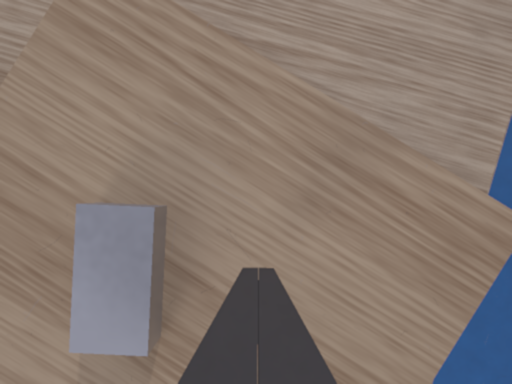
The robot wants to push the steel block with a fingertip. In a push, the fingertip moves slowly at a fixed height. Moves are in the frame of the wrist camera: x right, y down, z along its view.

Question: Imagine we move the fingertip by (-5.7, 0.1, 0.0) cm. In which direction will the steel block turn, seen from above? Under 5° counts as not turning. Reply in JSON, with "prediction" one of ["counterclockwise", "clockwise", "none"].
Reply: {"prediction": "none"}

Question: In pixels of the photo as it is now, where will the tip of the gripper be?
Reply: (130, 276)

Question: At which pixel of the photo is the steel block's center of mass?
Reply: (121, 274)

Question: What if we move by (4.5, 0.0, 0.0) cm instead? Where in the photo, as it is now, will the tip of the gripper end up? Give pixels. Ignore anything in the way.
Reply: (357, 273)

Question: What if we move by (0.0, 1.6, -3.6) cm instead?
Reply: (258, 343)
